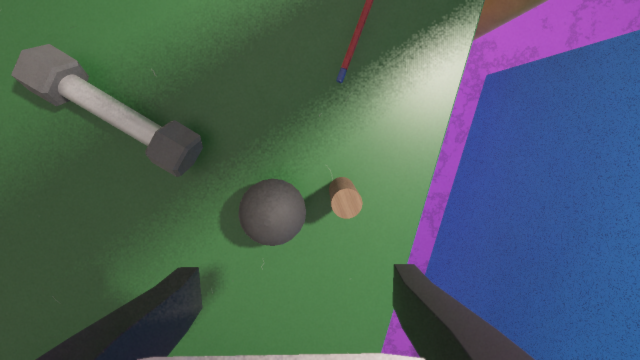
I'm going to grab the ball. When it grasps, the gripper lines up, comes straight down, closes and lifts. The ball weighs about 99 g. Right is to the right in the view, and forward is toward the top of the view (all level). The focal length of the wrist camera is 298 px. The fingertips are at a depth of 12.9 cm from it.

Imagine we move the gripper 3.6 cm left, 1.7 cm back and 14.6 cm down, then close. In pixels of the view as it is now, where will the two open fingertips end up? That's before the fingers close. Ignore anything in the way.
[224, 219] and [314, 218]

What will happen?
It slips out as the fingers close.

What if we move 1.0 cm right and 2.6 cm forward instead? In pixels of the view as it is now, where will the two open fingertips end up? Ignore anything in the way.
[219, 231] and [418, 228]

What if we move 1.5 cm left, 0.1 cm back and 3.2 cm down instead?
[196, 257] and [350, 255]
